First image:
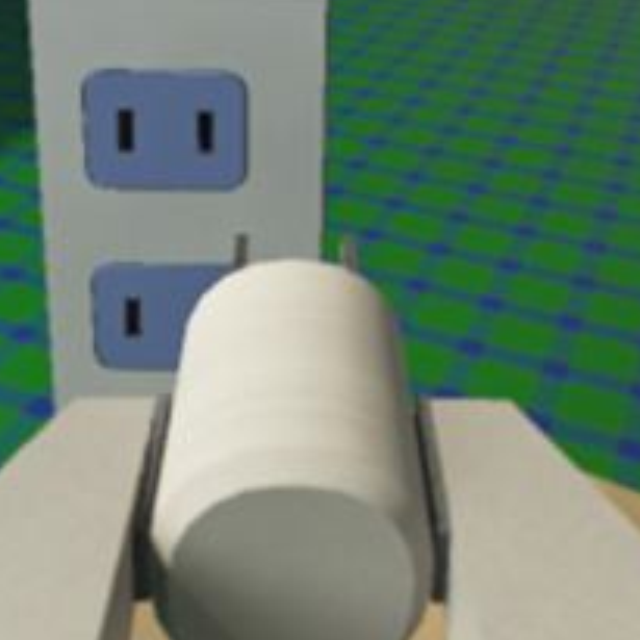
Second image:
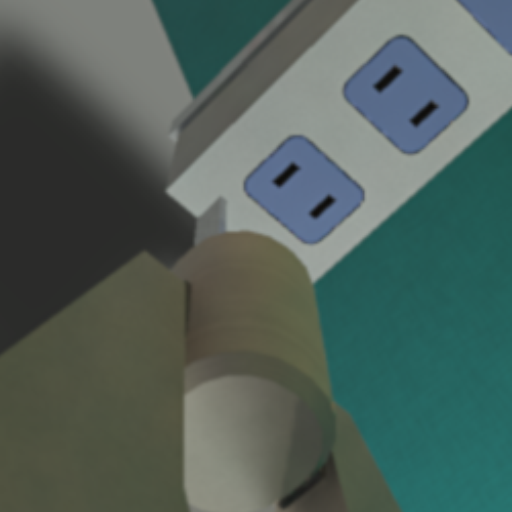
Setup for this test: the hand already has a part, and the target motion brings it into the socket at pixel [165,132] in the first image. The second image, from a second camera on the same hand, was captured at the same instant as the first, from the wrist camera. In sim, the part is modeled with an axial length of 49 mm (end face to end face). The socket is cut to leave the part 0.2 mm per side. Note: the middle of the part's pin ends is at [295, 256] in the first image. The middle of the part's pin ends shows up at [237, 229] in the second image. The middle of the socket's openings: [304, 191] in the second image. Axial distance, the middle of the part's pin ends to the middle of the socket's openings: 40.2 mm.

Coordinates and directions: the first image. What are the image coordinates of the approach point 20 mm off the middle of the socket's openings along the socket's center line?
[147, 191]

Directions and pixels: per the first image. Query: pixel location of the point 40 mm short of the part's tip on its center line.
[291, 507]

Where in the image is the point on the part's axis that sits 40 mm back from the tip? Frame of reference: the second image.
[236, 391]

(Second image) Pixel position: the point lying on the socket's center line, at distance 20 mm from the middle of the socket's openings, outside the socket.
[312, 233]

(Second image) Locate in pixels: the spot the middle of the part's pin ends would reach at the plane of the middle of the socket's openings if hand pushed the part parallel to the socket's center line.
[237, 142]

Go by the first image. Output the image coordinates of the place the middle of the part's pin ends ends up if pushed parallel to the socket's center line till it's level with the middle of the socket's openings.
[296, 122]

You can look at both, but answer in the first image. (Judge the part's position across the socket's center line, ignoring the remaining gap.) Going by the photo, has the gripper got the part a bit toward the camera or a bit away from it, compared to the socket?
A bit toward the camera, 5.1 mm.

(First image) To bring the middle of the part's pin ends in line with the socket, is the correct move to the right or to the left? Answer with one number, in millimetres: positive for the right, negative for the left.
-20.3

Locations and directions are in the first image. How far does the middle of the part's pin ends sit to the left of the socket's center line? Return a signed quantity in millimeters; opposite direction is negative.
-20.3

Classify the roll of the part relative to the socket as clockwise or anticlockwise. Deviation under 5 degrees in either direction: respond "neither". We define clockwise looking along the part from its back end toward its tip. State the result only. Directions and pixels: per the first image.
neither
